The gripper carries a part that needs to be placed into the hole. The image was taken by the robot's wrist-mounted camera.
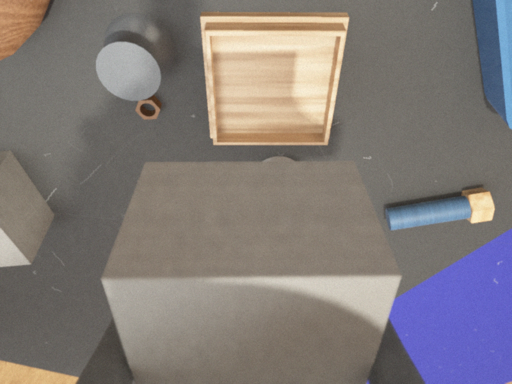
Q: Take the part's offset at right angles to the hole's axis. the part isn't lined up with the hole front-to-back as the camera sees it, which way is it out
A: forward, toward the camera
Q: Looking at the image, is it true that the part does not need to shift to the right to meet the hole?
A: No
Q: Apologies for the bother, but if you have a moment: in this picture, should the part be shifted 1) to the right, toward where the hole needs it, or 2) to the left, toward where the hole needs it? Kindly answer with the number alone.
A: 1
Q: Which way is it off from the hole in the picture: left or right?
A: Left
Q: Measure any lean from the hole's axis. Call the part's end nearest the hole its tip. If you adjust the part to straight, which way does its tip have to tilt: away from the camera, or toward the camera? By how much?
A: Toward the camera, 8 degrees
